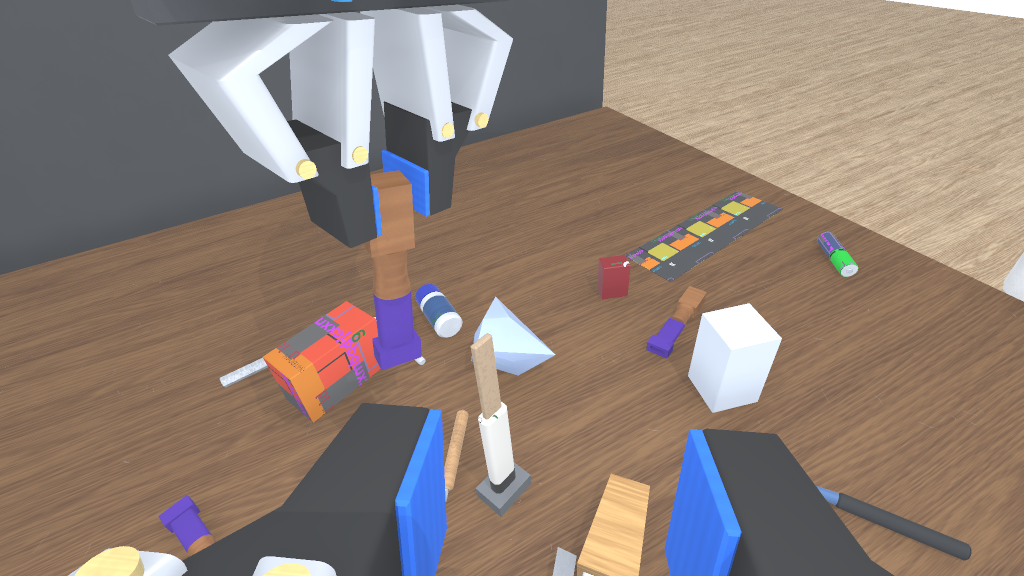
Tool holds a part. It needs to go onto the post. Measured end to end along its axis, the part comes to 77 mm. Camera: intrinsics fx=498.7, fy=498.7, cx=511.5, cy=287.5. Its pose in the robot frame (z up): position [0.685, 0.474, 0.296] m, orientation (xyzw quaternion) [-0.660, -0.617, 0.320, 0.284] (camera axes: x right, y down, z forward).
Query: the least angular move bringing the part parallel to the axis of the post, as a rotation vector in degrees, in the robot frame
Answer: [8, 2, 0]

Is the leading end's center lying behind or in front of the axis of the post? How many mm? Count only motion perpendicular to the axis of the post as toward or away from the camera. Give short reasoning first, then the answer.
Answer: Leading end at (398, 356), post at (481, 339)
Gap along the axis ≈ 10.2 mm
Pushed straight on, it lands at (403, 373)
Its miss has a component of 13.6 px toward the viewer
Scale that way ≈ 1.67 px/mm
Offset = 13.6 / 1.67 = 8.1 mm
Answer: 8.1 mm in front

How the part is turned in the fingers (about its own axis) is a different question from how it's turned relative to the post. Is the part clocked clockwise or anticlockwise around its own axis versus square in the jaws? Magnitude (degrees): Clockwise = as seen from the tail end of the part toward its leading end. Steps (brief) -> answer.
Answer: Across its leading end, its midline runs from (377, 363) to (417, 350)
Square in the fingers, that would run from (380, 367) to (414, 346)
So it's rolled about 18° clockwise
Answer: 18 degrees clockwise

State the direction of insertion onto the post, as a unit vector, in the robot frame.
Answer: [0.00, 0.00, -1.00]

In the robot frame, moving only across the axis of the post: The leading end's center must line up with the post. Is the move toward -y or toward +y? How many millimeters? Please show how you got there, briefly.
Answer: Move to the right ≈ 35.4 mm, along [-0.23, 0.97, 0.00]
Move away from the viewer ≈ 8.1 mm, along [-0.97, -0.23, 0.00]
y: 35.4 × 0.97 + 8.1 × -0.23 = 32.5 mm
Answer: 32.5 mm +y

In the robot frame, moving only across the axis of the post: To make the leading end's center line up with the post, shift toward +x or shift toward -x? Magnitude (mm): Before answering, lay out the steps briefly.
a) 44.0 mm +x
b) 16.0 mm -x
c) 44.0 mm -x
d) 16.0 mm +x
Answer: Move to the right ≈ 35.4 mm, along [-0.23, 0.97, 0.00]
Move away from the viewer ≈ 8.1 mm, along [-0.97, -0.23, 0.00]
x: 35.4 × -0.23 + 8.1 × -0.97 = -16.0 mm
Answer: b

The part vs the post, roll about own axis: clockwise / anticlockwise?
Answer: clockwise
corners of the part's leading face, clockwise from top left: (373, 356), (413, 343), (422, 357), (381, 371)
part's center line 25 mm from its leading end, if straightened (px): (383, 311)
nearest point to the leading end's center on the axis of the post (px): (478, 323)
